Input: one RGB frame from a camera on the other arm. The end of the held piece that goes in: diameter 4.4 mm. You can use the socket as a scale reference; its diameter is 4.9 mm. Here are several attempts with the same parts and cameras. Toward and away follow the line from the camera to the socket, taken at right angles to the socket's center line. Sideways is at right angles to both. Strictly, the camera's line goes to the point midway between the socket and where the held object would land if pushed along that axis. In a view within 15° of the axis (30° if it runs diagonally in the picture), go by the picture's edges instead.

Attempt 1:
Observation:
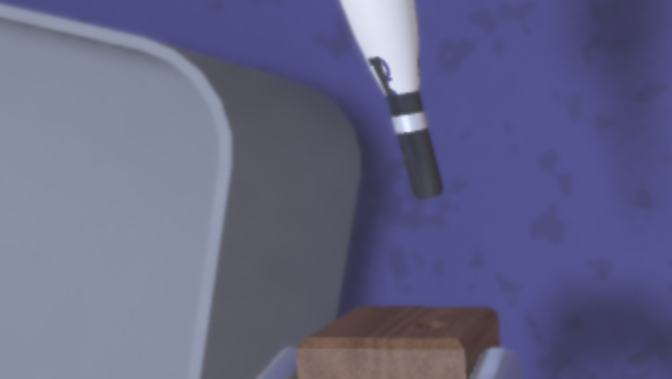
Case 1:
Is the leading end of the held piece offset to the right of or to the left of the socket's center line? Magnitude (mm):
Right, 0.8 mm
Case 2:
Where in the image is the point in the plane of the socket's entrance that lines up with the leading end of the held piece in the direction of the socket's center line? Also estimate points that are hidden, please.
[437, 332]

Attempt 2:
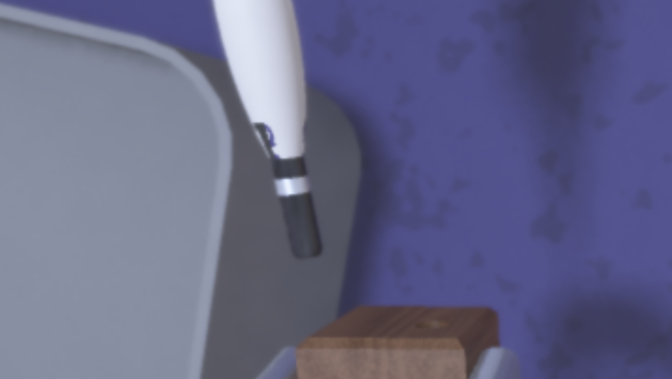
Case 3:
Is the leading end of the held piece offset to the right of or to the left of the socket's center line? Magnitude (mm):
Left, 16.5 mm
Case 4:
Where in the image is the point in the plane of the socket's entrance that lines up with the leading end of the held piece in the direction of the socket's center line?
[315, 327]

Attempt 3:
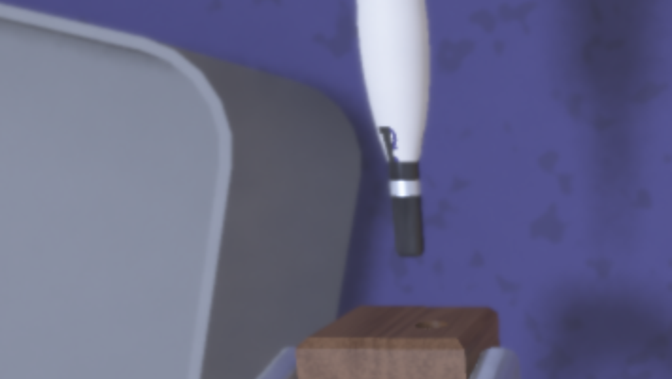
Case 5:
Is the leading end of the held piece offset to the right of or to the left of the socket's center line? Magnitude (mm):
Left, 2.4 mm
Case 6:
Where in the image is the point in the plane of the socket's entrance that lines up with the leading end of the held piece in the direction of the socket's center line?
[414, 318]

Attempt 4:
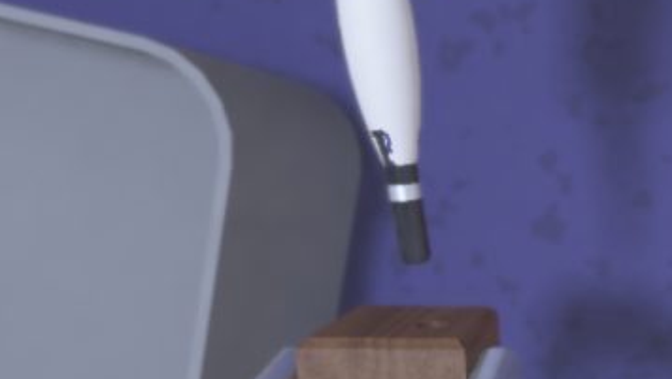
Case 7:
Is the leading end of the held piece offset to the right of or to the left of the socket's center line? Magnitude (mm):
Left, 1.6 mm
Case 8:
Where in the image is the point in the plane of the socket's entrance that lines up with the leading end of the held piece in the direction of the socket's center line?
[421, 327]

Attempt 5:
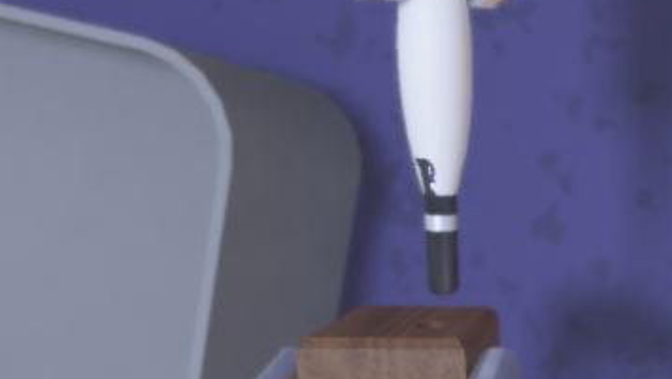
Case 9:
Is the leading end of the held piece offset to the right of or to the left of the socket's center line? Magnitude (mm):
Right, 2.0 mm
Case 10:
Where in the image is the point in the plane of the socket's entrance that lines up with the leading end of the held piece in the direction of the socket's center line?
[446, 332]

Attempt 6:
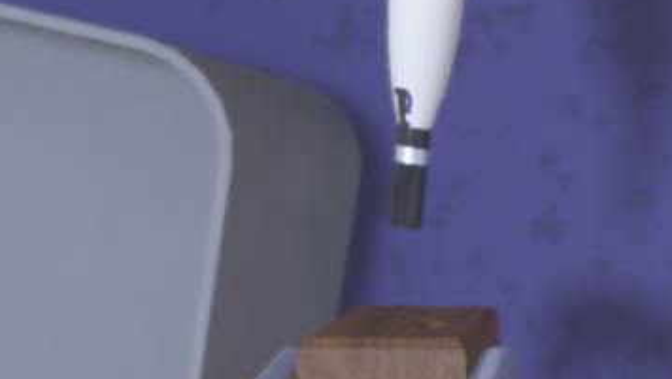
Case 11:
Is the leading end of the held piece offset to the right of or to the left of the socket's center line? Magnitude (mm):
Left, 2.8 mm
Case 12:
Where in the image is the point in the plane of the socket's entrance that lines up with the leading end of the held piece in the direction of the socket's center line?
[412, 327]

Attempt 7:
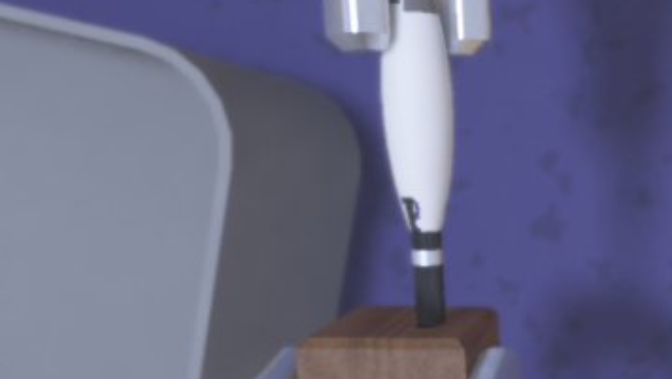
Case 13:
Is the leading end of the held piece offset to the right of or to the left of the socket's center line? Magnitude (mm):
0.0 mm
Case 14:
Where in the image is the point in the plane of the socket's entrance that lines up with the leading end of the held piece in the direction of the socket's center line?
[431, 324]

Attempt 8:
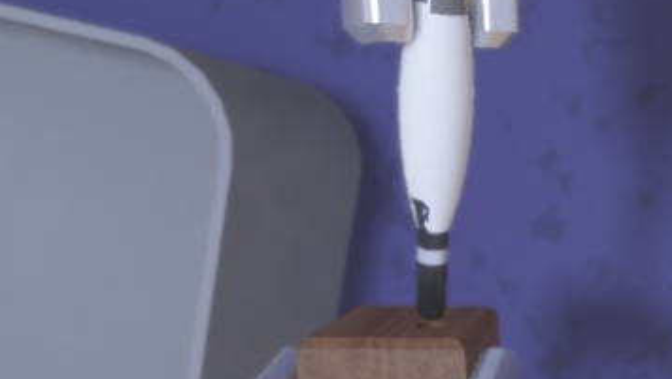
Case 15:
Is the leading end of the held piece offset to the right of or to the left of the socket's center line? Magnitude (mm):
0.0 mm
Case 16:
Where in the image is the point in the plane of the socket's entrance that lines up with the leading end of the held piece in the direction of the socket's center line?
[431, 324]
